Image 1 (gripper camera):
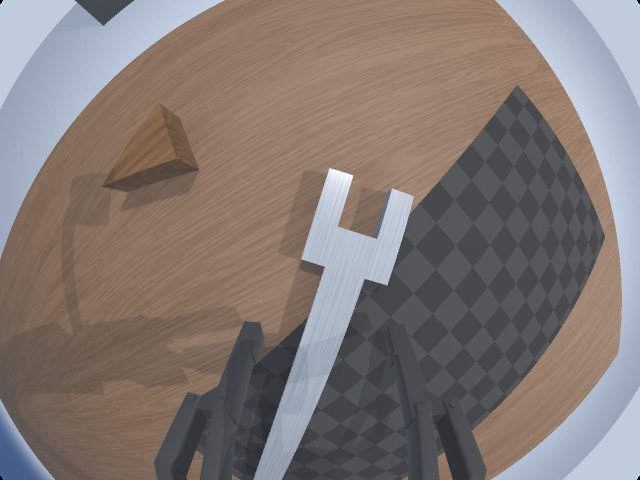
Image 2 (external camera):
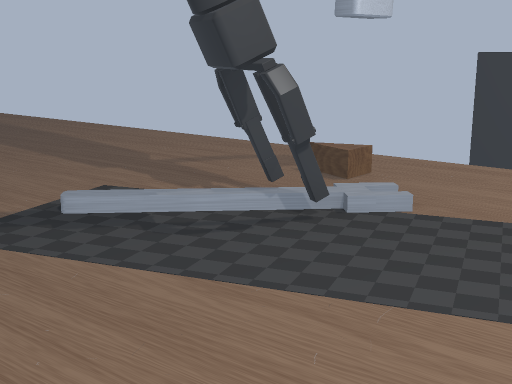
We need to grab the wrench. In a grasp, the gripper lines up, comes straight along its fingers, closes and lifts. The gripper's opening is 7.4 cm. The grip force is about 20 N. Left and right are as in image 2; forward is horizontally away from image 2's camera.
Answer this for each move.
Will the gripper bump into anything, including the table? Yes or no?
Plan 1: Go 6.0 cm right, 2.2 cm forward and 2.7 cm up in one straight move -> No
